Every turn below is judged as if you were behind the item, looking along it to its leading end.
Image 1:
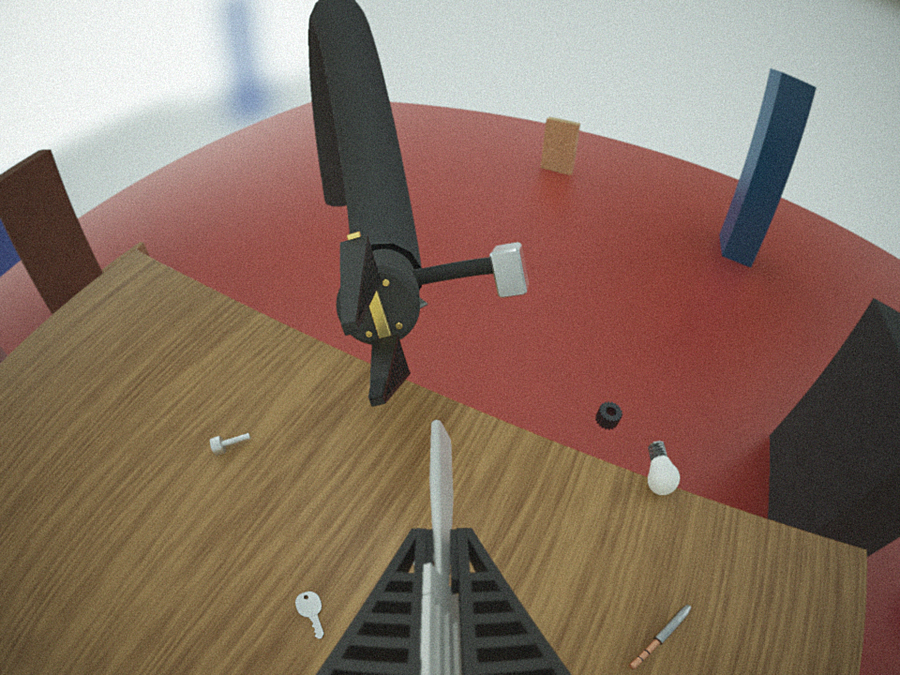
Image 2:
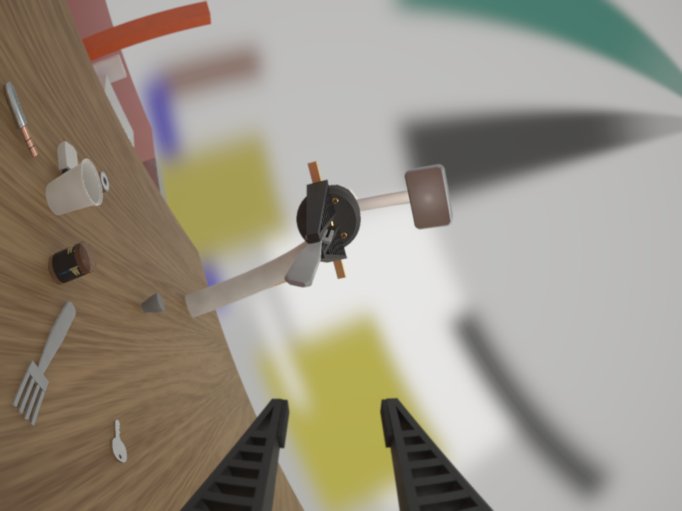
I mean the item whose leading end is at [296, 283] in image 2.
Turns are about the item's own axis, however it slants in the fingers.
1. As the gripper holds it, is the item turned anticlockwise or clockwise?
Anticlockwise
